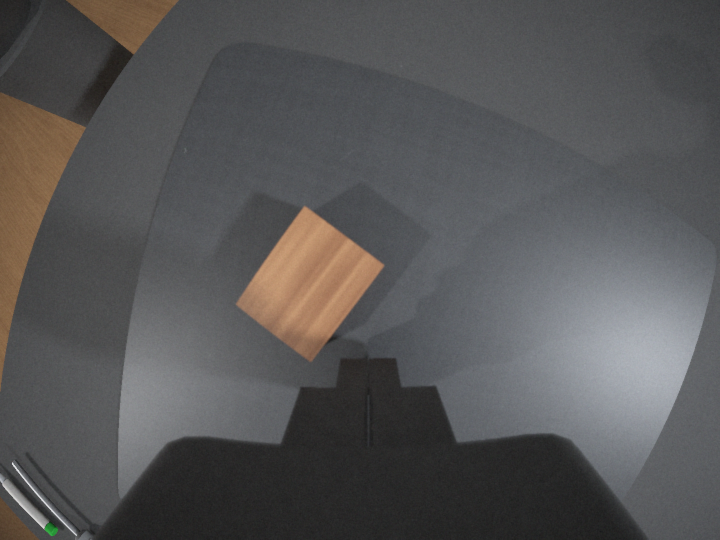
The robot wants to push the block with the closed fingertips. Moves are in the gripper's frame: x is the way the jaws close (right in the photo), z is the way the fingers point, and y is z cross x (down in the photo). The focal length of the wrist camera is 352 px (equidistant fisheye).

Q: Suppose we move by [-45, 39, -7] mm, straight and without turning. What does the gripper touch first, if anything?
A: Nothing

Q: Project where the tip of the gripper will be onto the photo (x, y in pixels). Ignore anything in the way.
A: [269, 459]

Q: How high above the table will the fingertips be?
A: 9 mm

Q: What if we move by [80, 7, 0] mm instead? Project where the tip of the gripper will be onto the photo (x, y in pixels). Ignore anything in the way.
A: [542, 384]
